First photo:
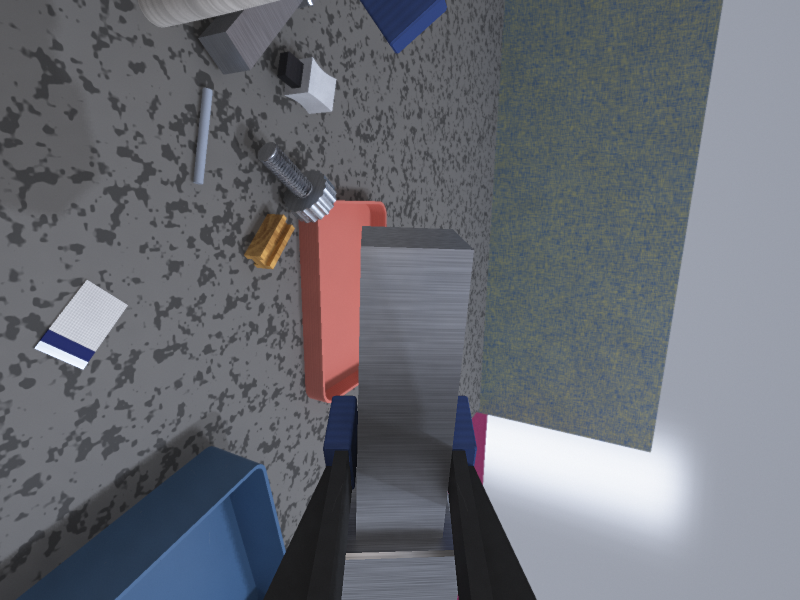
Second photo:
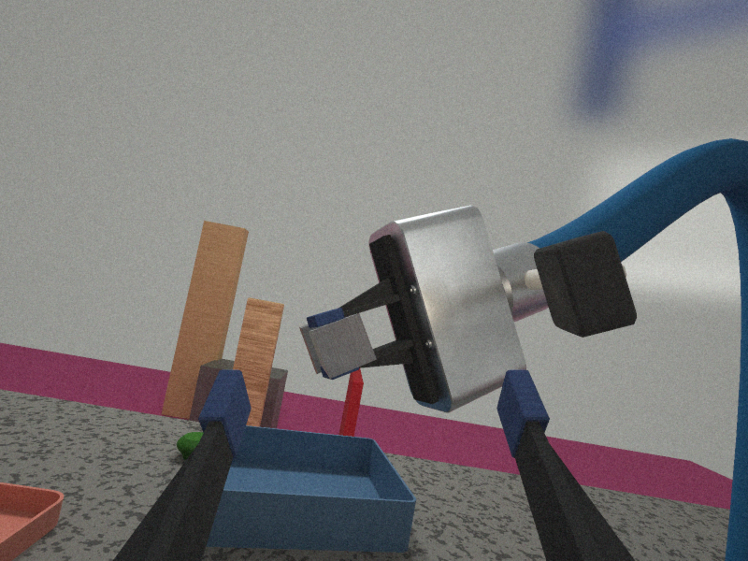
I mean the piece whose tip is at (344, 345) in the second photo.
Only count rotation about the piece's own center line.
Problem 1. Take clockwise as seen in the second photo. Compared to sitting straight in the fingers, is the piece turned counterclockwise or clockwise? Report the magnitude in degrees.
4° counterclockwise
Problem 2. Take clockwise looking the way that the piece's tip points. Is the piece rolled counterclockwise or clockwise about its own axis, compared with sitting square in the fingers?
clockwise
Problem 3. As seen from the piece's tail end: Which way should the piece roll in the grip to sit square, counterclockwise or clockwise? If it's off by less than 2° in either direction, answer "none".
counterclockwise
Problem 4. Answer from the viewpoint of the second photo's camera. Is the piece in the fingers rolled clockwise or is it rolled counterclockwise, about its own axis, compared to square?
counterclockwise
